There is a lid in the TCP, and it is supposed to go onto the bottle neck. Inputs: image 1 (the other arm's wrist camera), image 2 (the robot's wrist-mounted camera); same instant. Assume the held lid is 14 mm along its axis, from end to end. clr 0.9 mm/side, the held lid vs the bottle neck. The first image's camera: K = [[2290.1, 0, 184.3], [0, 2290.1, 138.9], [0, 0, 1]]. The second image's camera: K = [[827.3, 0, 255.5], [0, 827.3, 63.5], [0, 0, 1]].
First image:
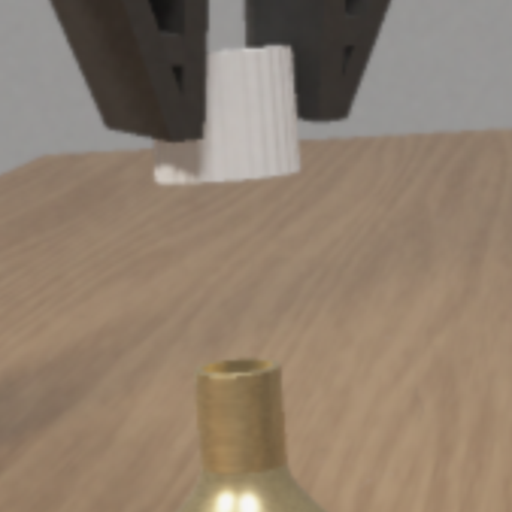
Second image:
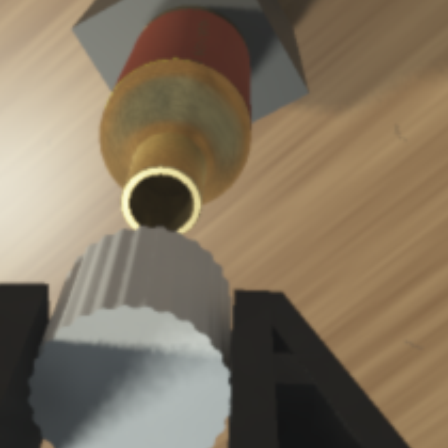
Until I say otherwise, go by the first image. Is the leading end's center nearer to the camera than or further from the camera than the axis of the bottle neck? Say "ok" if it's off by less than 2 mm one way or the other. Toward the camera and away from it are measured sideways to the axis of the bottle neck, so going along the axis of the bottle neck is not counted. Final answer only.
ok
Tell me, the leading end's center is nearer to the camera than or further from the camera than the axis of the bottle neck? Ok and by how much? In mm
further, 0.5 mm
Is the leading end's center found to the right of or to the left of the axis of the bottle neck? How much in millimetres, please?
right, 0.5 mm
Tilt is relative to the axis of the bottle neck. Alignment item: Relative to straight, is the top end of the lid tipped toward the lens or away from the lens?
The top end is tipped 2° away from the lens.
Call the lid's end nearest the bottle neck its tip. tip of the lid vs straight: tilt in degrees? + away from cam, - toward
-2°
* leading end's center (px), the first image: [228, 175]
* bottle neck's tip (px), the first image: [236, 366]
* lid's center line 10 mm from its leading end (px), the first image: [221, 90]
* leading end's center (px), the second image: [147, 303]
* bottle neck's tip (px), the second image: [161, 203]
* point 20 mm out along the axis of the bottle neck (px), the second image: [142, 290]
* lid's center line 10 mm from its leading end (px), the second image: [136, 363]
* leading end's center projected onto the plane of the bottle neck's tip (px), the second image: [167, 203]
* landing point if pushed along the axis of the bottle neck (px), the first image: [241, 365]
